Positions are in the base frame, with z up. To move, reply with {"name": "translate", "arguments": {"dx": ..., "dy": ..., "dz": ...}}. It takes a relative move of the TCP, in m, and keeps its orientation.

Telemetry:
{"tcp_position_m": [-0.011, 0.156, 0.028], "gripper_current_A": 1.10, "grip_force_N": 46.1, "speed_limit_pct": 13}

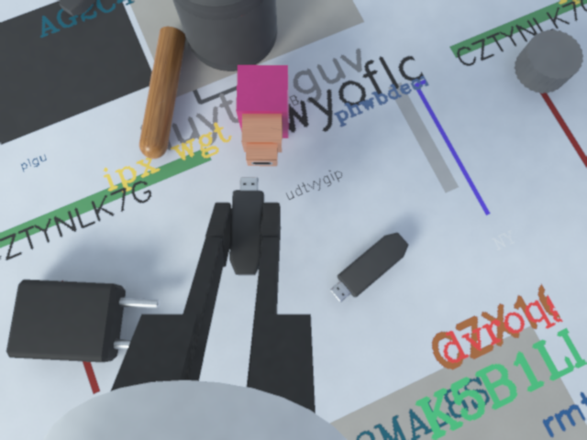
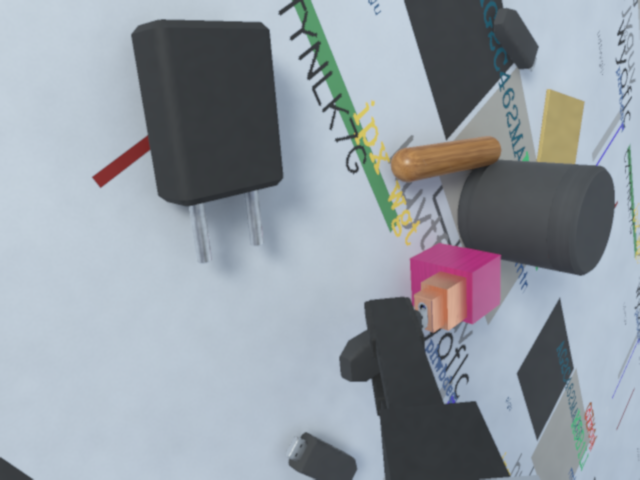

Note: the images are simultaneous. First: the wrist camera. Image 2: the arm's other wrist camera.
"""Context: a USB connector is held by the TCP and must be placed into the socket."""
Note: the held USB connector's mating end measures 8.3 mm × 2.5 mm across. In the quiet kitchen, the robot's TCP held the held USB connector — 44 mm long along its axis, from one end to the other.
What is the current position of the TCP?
[-0.011, 0.156, 0.028]
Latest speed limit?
13%
